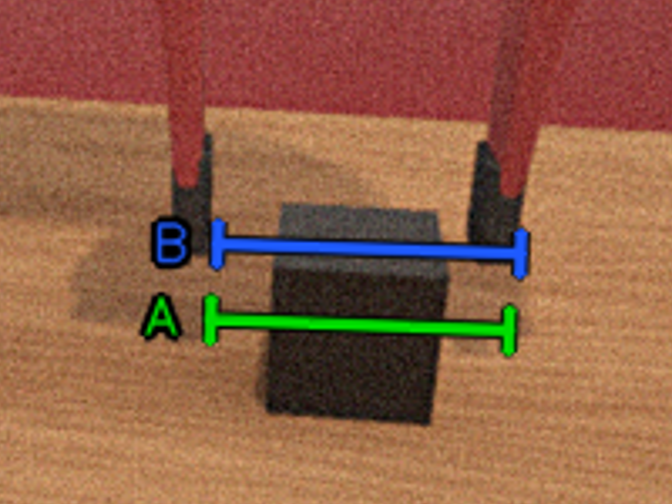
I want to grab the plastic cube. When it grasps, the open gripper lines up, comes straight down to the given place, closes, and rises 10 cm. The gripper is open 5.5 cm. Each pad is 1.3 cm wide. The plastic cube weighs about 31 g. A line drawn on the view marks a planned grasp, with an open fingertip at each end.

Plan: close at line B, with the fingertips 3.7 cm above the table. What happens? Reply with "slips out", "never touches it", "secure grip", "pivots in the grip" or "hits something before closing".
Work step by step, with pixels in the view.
Open fingertips: [217, 244] and [520, 253]
Way in: clear.
Between the pads: nothing. They close 0.4 cm short of it.
Answer: never touches it
